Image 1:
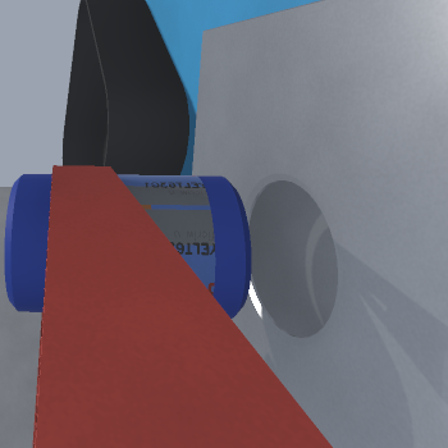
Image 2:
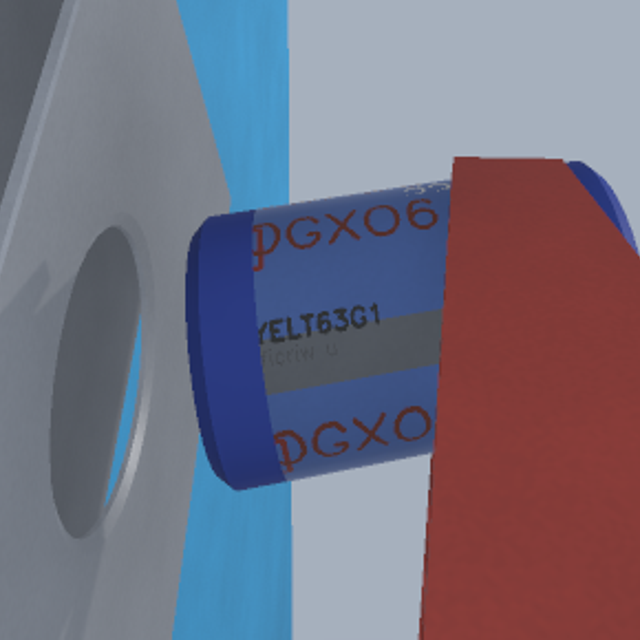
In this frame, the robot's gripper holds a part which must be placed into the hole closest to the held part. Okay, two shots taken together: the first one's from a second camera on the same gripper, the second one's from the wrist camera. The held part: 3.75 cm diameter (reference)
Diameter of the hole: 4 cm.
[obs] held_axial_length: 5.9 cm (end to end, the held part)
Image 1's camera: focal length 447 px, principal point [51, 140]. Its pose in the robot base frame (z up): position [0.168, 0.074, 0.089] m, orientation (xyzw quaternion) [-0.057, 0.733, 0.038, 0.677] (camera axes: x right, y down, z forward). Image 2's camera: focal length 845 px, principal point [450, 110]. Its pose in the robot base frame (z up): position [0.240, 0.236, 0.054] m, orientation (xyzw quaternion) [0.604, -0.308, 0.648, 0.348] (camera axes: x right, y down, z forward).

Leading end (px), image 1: [229, 245]
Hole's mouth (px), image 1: [280, 255]
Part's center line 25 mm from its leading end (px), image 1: [136, 243]
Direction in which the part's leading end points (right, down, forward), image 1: [1.00, 0.00, -0.09]
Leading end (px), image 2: [211, 350]
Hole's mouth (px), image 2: [112, 374]
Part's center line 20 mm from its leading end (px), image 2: [352, 326]
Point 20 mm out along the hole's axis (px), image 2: [262, 373]
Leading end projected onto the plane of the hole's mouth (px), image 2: [120, 351]
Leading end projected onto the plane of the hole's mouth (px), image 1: [273, 245]

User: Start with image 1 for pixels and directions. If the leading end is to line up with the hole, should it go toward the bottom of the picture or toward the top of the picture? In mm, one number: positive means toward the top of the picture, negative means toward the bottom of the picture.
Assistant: -2.7

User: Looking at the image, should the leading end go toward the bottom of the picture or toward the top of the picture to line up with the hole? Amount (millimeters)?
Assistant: 2.7 mm down

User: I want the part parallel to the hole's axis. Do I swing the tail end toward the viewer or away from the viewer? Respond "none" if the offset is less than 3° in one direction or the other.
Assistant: Toward

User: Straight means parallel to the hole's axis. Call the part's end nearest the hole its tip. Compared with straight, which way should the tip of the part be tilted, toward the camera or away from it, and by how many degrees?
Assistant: Away from the camera, 9.7°

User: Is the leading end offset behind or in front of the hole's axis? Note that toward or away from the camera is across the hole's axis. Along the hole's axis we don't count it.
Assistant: Behind

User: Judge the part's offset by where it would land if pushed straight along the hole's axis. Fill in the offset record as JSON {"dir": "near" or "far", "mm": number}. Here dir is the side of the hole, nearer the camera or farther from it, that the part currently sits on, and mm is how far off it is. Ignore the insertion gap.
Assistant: {"dir": "far", "mm": 2.9}

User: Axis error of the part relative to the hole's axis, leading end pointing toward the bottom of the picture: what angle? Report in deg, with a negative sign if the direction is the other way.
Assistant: 1.3
